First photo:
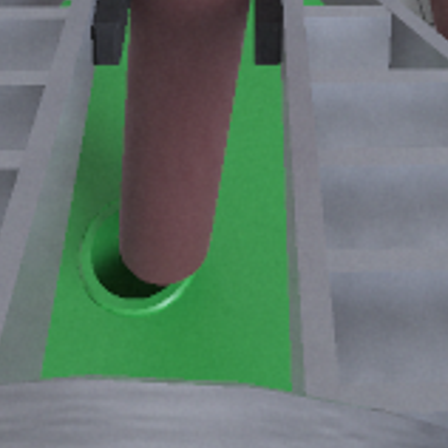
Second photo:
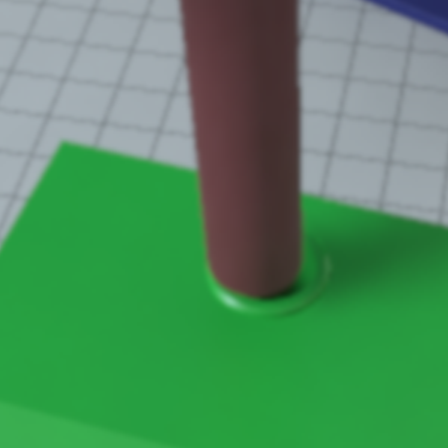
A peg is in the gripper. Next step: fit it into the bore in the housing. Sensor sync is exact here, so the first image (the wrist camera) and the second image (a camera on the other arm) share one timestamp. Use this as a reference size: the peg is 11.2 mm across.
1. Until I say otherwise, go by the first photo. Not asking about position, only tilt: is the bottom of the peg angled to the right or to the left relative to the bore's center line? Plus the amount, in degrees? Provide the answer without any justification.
5° left
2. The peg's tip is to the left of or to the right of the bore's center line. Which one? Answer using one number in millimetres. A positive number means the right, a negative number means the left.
3.3
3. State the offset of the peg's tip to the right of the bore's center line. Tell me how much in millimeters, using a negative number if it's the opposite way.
3.3
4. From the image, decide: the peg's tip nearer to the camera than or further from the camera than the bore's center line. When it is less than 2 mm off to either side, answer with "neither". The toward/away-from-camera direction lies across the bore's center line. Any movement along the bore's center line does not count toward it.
neither
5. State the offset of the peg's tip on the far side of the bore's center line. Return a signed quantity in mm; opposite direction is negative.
-1.0
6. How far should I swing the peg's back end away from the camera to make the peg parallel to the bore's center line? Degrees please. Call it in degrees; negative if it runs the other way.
1
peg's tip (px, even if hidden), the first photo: (164, 240)
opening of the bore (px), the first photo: (138, 250)
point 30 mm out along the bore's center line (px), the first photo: (124, 129)
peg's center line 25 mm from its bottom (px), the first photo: (175, 141)
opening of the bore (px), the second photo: (267, 264)
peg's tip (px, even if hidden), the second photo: (255, 262)
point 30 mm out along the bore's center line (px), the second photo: (270, 71)
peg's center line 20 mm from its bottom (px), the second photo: (248, 147)
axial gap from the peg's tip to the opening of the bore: 3.7 mm
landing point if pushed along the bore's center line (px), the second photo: (255, 283)
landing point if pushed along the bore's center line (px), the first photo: (165, 253)
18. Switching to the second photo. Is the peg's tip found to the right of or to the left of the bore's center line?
left
